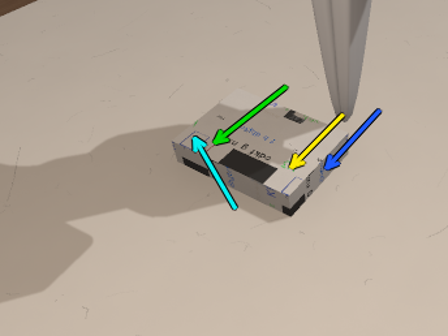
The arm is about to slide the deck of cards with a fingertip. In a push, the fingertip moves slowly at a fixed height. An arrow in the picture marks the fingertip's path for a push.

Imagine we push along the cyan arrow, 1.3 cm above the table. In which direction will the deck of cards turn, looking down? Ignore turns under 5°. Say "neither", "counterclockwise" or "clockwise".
clockwise
